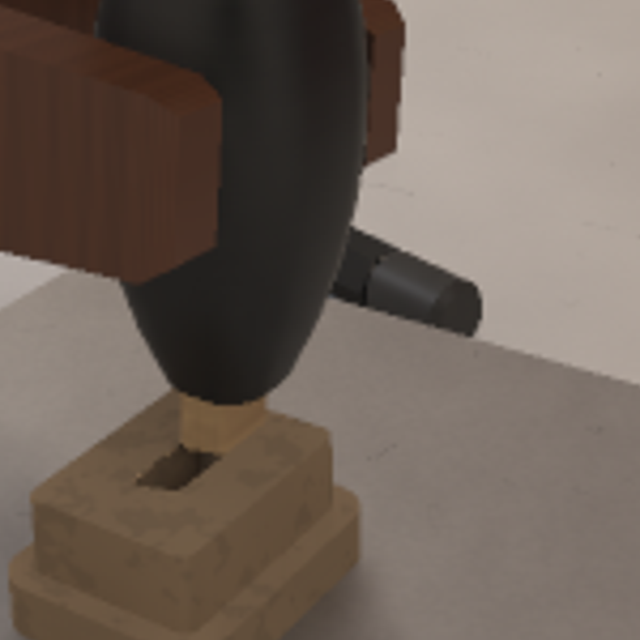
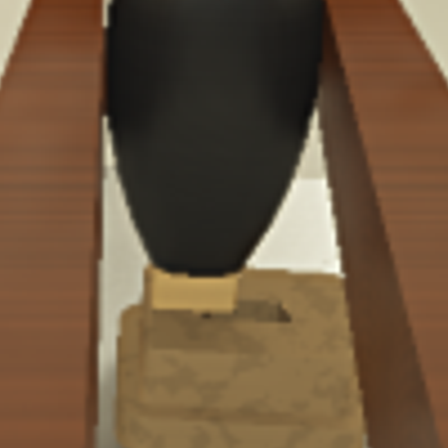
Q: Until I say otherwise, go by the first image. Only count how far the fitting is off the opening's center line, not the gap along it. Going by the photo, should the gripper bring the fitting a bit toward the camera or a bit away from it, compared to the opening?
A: A bit toward the camera, 3.7 mm.
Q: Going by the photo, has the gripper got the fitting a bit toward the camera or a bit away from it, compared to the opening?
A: A bit away from the camera, 3.7 mm.
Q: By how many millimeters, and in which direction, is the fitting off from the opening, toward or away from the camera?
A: 3.7 mm away from the camera
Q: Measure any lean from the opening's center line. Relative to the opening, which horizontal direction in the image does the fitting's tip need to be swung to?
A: Right
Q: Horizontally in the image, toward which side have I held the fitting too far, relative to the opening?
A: The right.
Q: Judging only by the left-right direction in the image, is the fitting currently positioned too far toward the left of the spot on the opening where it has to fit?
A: No
